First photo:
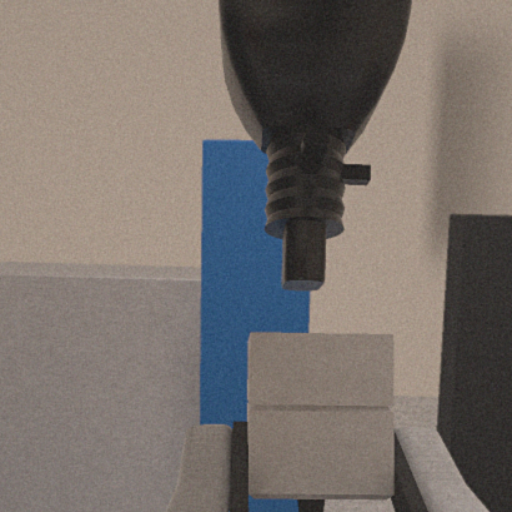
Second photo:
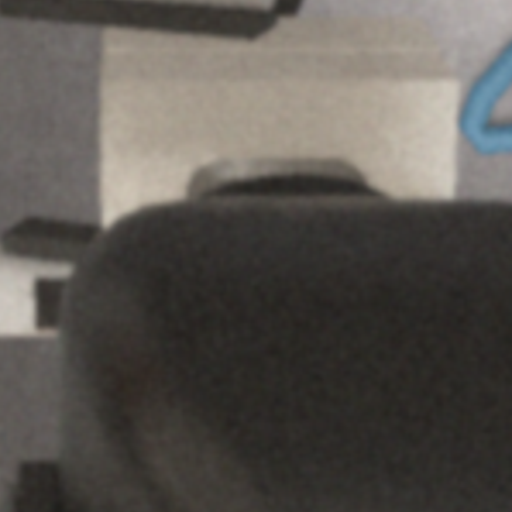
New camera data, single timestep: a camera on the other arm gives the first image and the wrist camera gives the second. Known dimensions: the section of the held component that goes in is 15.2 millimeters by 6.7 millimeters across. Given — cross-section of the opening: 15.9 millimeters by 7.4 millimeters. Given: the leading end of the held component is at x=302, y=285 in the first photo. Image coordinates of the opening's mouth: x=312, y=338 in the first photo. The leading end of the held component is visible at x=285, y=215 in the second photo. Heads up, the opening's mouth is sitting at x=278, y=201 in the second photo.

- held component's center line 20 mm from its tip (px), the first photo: x=305, y=168
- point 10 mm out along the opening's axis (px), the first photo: x=312, y=278
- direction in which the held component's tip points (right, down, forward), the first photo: [-0.03, 1.00, -0.08]
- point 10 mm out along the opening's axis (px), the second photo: x=286, y=240
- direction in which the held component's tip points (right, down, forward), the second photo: [-0.03, -0.32, 0.95]
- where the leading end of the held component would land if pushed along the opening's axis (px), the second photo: x=278, y=182
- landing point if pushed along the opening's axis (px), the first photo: x=302, y=338
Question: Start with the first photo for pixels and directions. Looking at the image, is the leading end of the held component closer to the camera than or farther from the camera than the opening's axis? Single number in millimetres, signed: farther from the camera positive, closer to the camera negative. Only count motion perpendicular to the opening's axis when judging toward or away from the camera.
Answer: 0
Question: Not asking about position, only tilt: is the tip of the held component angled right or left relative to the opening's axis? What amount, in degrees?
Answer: 1.1 degrees left
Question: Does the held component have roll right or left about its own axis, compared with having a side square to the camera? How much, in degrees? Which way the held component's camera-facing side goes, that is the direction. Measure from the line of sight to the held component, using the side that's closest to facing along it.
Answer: 4.4 degrees right
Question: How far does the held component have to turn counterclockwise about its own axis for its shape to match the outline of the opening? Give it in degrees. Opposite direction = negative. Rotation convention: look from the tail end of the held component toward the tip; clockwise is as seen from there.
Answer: +0.3
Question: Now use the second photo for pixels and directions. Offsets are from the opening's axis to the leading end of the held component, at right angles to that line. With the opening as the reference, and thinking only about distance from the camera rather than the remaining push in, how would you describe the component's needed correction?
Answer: Further from the camera
